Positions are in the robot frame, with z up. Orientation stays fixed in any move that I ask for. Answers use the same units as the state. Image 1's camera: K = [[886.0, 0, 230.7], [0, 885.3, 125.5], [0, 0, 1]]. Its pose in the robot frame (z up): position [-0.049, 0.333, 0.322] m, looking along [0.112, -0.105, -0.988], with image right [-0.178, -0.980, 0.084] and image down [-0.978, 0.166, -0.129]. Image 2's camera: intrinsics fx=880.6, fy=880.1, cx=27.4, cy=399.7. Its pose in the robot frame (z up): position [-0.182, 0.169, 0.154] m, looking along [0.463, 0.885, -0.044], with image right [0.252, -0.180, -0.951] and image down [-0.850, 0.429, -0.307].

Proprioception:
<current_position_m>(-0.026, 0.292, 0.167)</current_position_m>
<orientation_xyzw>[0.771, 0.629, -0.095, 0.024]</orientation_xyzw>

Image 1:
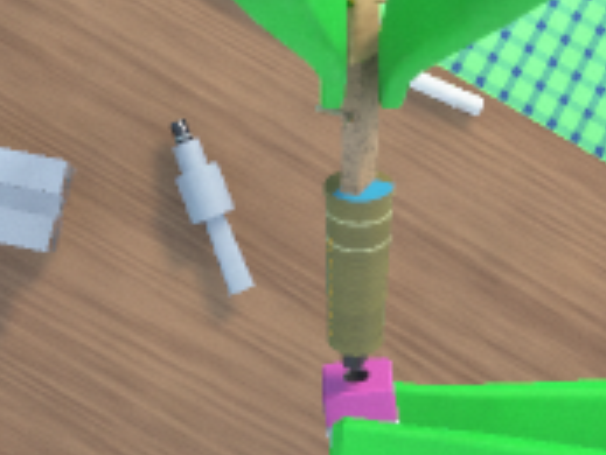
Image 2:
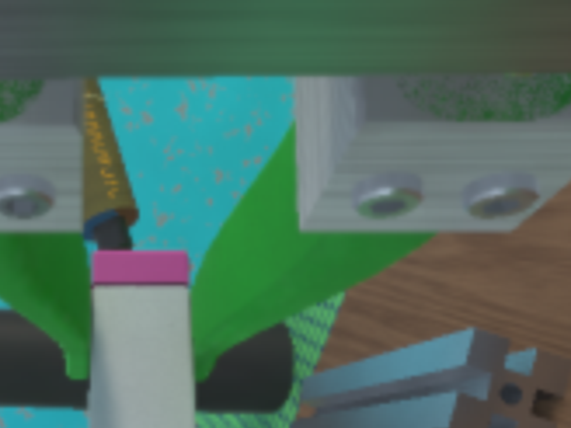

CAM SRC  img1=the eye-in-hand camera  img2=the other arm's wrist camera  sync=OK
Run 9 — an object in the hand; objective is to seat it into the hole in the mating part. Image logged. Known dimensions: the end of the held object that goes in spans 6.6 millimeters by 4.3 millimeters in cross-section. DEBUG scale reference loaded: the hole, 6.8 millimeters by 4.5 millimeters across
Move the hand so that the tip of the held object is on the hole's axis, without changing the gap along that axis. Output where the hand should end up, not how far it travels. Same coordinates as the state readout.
(-0.025, 0.291, 0.163)

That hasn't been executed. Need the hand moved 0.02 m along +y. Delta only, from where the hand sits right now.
(0.000, 0.020, 0.000)
